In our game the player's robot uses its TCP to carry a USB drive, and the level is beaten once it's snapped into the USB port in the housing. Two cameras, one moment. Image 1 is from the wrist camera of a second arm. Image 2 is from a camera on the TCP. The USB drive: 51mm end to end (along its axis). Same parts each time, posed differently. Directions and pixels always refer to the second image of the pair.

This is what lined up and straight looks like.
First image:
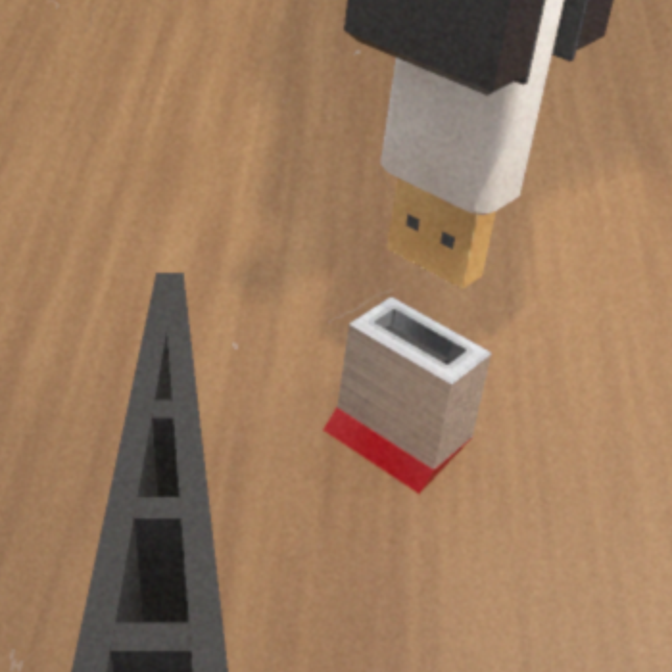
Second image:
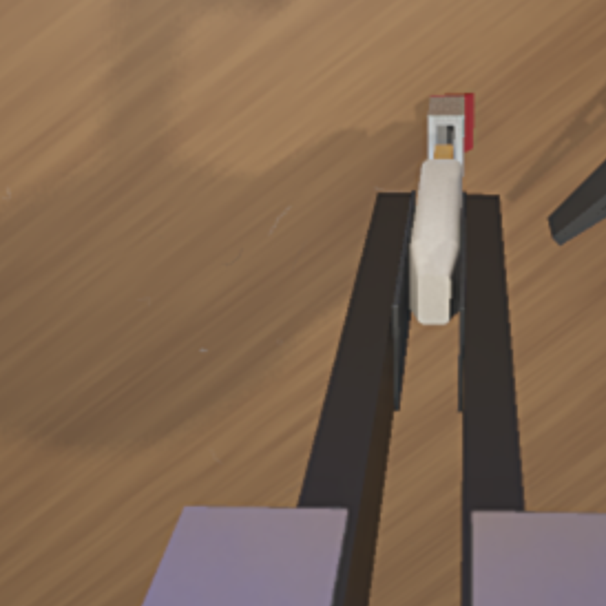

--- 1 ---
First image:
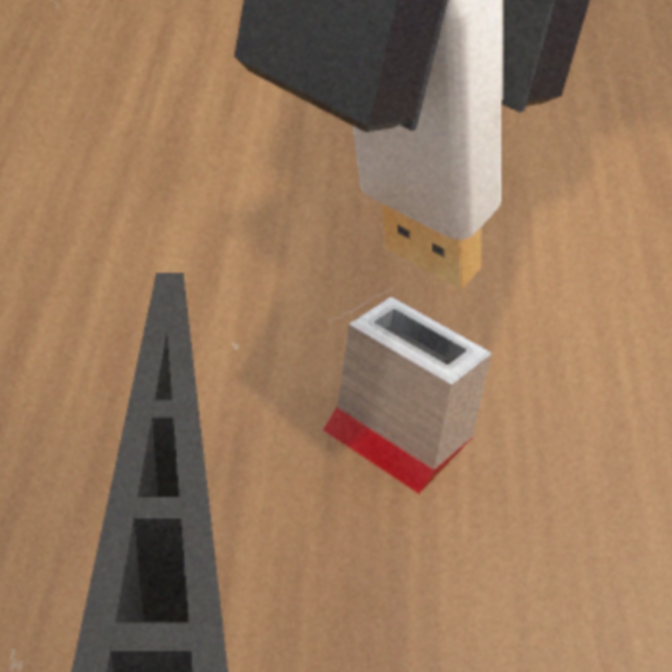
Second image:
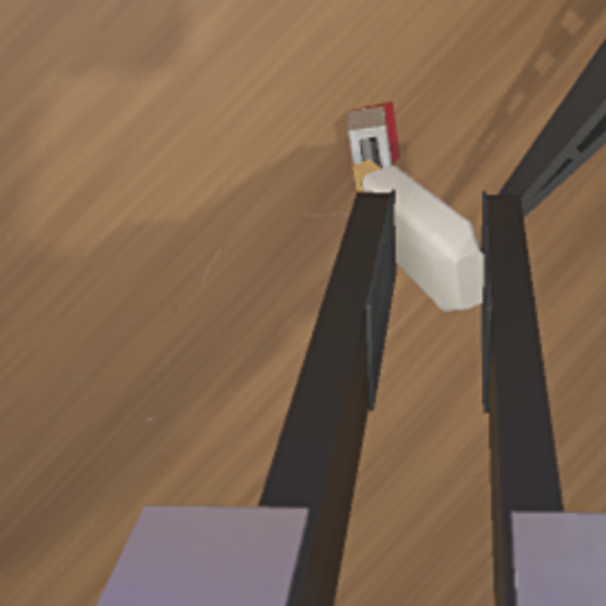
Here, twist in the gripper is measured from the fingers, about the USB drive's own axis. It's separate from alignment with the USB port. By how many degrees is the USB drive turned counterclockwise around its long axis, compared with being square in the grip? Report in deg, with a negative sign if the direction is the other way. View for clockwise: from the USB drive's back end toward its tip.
9
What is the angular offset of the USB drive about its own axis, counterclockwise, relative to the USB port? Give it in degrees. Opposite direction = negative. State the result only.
1
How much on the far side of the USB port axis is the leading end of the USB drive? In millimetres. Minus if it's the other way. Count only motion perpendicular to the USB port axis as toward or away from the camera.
1.5

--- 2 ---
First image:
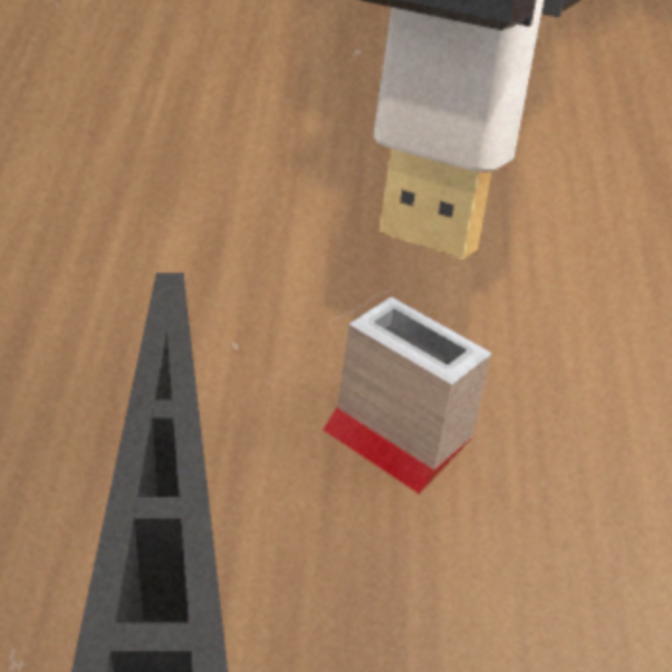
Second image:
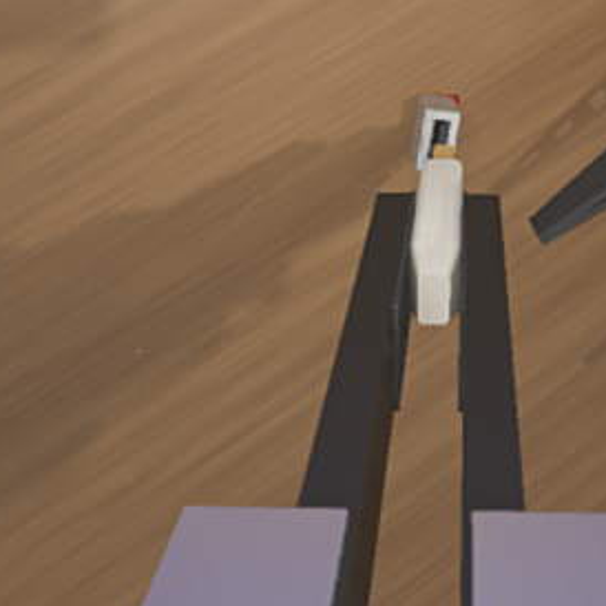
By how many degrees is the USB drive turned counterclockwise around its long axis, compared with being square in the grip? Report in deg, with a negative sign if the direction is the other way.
0
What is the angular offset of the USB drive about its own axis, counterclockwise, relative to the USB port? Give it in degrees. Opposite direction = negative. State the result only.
9
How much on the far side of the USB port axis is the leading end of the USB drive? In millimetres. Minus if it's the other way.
1.3
